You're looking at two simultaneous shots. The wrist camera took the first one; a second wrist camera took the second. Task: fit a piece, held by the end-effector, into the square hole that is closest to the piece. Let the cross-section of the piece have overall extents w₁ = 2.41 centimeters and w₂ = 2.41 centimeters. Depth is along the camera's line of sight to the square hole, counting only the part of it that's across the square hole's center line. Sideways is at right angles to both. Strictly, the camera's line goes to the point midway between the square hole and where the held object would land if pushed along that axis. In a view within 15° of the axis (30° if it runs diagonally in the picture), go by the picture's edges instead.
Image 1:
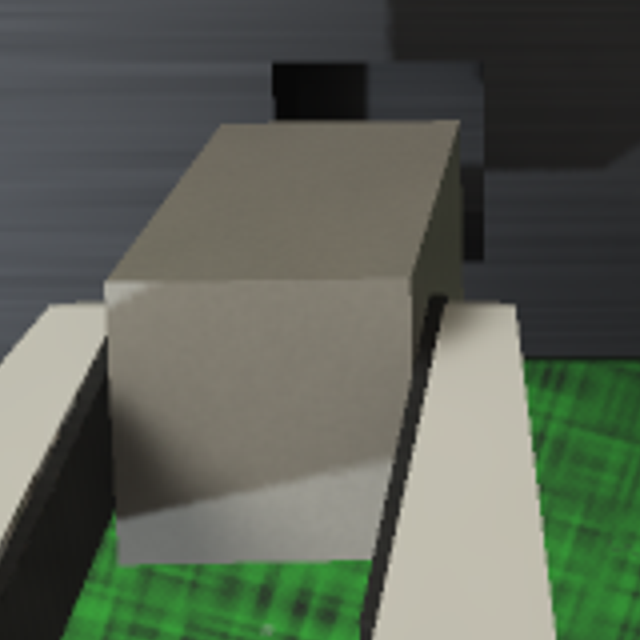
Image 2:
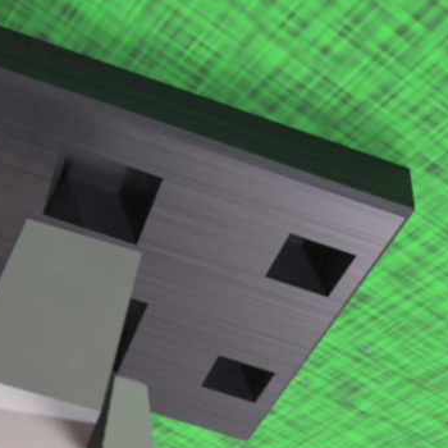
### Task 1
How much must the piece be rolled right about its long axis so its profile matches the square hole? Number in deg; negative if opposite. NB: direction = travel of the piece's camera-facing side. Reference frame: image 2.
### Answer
1
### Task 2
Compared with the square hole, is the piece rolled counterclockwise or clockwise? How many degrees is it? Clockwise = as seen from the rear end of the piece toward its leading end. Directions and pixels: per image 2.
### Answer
1° counterclockwise
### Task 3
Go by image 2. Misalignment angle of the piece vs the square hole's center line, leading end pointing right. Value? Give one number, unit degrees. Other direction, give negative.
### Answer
-1
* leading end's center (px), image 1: [344, 234]
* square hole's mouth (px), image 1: [379, 162]
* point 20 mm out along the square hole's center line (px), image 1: [351, 235]
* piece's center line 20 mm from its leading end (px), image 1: [303, 330]
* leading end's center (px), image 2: [74, 272]
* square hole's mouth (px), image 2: [100, 197]
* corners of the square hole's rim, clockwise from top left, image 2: [60, 143], [163, 178], [137, 245], [42, 214]
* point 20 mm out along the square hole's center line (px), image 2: [76, 260]
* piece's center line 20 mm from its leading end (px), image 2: [45, 353]
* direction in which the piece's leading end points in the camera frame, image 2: [0.11, -0.58, 0.81]
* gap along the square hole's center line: 22.3 mm
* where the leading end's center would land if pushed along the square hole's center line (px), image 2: [101, 200]
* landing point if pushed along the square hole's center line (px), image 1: [376, 153]
